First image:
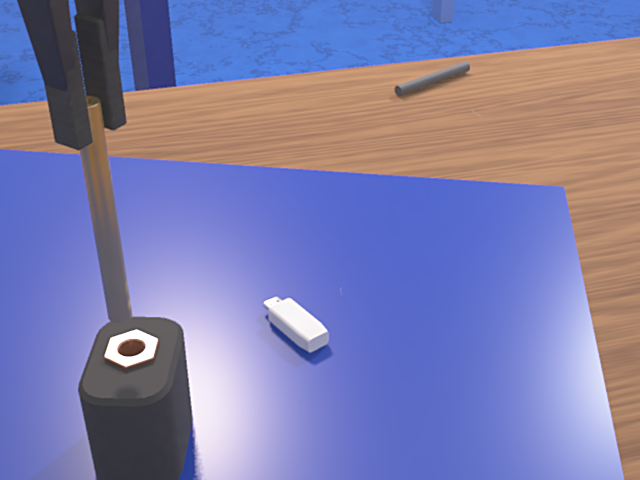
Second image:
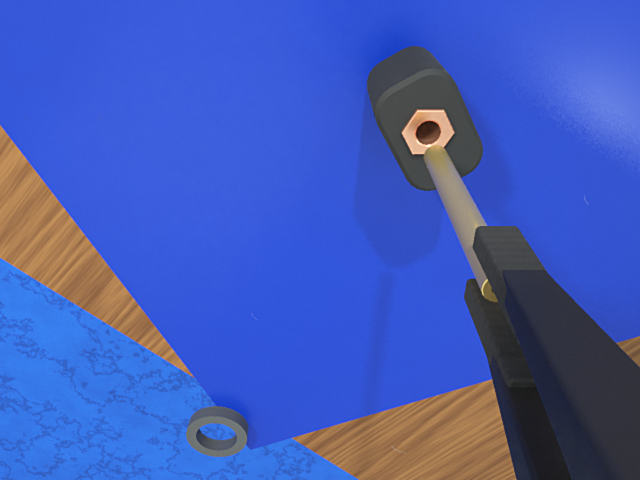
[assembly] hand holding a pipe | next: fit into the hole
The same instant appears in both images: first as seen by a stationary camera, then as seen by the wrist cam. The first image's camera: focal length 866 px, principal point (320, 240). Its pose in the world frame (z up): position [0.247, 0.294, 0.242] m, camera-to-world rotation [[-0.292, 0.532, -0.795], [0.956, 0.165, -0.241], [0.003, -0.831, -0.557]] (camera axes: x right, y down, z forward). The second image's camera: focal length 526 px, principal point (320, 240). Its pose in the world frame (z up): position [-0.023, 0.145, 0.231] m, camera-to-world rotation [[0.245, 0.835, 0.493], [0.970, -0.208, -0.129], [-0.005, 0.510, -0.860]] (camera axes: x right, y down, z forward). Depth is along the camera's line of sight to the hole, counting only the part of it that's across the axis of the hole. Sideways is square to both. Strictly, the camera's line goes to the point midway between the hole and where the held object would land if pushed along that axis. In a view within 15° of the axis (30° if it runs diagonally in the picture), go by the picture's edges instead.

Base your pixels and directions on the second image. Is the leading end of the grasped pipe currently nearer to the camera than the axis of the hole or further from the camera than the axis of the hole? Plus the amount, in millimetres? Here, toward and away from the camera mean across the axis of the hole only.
Further, 2.1 mm
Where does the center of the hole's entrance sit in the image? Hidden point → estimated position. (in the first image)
(131, 347)
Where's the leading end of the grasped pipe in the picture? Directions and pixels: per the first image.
(120, 315)
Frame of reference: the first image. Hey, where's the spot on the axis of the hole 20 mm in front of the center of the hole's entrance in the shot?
(124, 301)
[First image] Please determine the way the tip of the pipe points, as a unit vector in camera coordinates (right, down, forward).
[0.00, 0.83, 0.56]
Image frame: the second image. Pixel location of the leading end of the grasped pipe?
(435, 156)
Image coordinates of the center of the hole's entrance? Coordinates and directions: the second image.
(428, 133)
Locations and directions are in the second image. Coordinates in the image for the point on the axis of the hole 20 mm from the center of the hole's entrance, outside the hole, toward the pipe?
(438, 153)
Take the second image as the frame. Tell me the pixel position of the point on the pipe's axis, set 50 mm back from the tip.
(470, 227)
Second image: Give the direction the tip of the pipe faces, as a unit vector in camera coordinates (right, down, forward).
[0.01, -0.51, 0.86]
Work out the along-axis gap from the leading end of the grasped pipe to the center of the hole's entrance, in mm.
15.7 mm
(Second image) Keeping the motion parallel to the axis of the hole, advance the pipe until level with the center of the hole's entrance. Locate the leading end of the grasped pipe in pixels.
(427, 140)
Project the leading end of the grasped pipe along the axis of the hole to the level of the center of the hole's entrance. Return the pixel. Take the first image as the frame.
(126, 351)
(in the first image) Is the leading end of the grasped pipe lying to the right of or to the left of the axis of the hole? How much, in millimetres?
Left, 2.0 mm
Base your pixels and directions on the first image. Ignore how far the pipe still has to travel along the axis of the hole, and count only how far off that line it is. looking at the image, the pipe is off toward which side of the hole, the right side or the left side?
the left side
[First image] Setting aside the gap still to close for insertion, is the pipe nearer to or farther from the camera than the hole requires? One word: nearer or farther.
nearer
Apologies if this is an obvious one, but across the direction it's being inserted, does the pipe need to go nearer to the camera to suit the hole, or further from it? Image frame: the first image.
further
